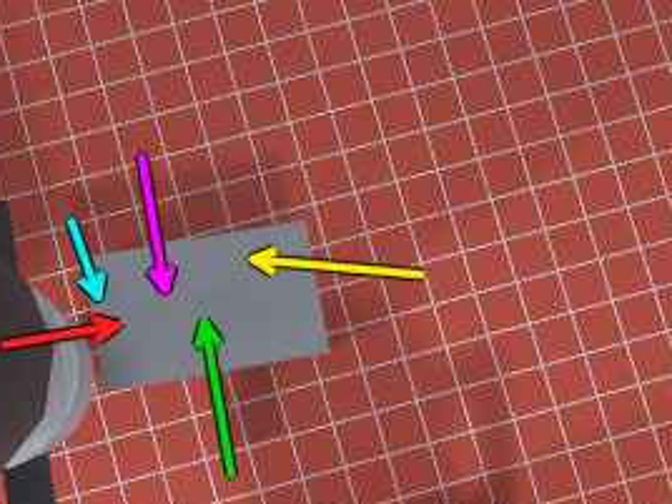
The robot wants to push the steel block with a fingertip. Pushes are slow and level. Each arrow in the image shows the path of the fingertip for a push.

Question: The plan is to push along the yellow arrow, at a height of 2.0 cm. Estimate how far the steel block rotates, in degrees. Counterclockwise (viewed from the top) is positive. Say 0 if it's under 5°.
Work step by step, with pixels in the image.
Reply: The push goes from (420, 274) to (252, 259).
In the image, it goes mostly left.
The center of mass is at (204, 309).
The push's line passes above the center of mass.
Pushing left, above the center of mass, turns it counterclockwise.
Answer: 8
